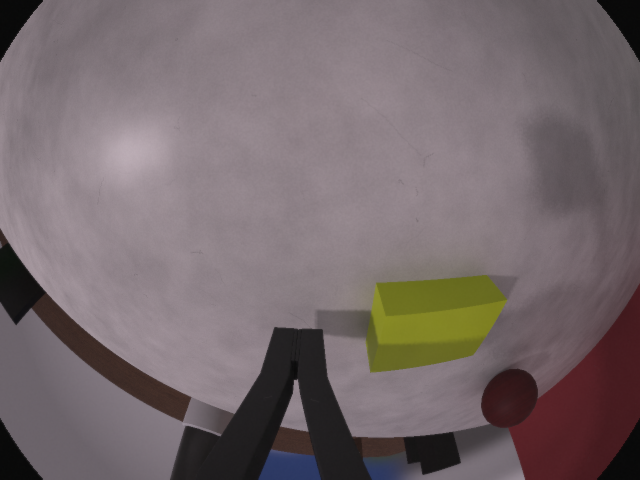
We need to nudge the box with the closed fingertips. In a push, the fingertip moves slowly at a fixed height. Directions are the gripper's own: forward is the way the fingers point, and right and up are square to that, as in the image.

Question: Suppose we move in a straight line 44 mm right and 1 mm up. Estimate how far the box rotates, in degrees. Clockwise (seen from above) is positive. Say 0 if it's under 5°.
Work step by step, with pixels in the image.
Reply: The push goes from (299, 340) to (388, 337).
In the image, it goes mostly right.
The center of mass is at (433, 325). Projected to the push's height, it's at (436, 331).
The push's line passes through the center of mass.
Pushing right, through the center of mass, slides it with almost no turn.
Answer: 0
